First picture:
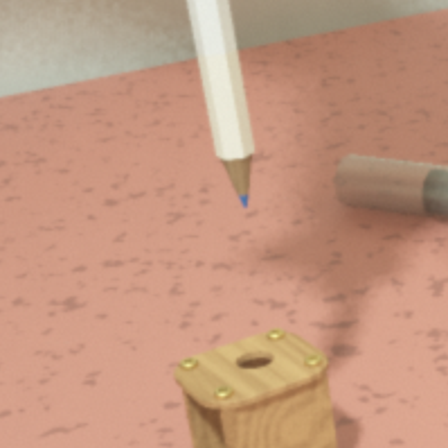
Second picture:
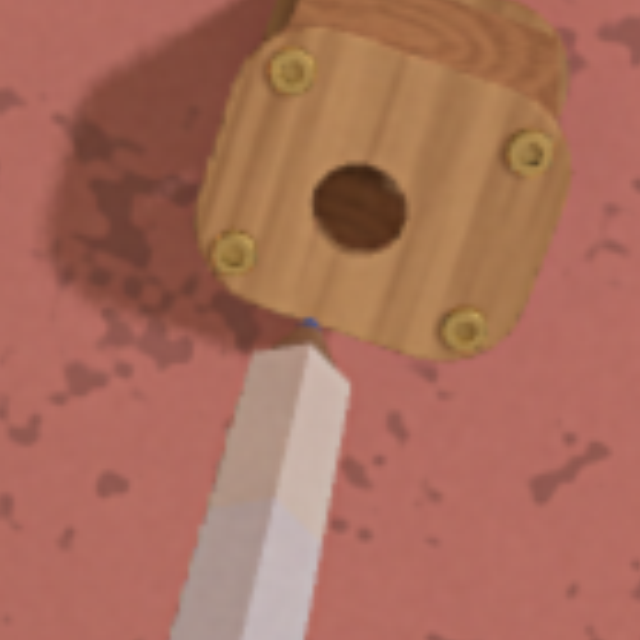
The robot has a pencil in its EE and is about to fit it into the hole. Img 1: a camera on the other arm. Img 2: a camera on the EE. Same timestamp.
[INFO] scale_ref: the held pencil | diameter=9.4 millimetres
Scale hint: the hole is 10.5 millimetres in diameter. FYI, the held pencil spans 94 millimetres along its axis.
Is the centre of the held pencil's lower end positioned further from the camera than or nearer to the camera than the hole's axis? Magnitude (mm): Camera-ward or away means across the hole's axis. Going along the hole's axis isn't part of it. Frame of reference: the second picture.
nearer, 5 mm
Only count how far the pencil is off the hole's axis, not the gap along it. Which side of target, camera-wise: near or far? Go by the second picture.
Near.
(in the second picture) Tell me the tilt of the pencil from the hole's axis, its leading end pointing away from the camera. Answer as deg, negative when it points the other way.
-2
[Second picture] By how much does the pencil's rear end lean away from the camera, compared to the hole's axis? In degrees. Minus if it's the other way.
2
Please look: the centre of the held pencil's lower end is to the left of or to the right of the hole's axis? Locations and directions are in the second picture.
left
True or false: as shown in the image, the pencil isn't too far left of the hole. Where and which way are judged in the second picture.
False
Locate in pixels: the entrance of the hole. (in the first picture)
(254, 360)
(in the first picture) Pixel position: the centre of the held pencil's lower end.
(245, 207)
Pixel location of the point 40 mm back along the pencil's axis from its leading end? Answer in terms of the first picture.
(216, 47)
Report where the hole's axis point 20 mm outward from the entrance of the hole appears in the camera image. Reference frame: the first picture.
(244, 292)
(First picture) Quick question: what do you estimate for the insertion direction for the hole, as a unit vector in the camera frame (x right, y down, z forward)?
[0.05, 0.89, 0.46]
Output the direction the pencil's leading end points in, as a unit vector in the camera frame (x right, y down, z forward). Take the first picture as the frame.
[0.08, 0.89, 0.44]
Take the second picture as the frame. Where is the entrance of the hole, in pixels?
(358, 210)
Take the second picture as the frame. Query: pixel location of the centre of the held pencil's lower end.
(310, 322)
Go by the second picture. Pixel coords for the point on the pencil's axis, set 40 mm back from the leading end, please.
(254, 560)
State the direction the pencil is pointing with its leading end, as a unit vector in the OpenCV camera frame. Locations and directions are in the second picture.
[-0.01, -0.42, 0.91]
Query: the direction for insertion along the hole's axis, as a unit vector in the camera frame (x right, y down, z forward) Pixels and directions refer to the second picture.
[0.00, -0.39, 0.92]
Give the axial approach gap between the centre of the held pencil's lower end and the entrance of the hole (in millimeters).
44 mm
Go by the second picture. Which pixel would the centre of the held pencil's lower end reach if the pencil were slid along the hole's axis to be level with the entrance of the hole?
(354, 163)
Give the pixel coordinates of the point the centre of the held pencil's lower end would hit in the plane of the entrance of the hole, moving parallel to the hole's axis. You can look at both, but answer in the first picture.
(269, 363)
